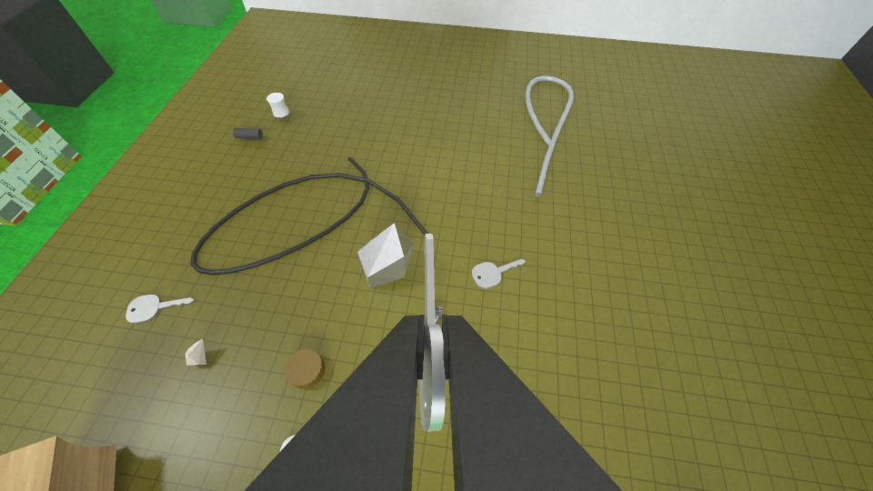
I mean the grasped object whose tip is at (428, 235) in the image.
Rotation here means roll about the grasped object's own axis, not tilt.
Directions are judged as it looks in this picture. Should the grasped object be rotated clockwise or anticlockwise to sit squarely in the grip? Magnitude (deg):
anticlockwise, 8 degrees
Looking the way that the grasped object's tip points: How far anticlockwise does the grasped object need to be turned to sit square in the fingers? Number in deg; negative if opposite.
8
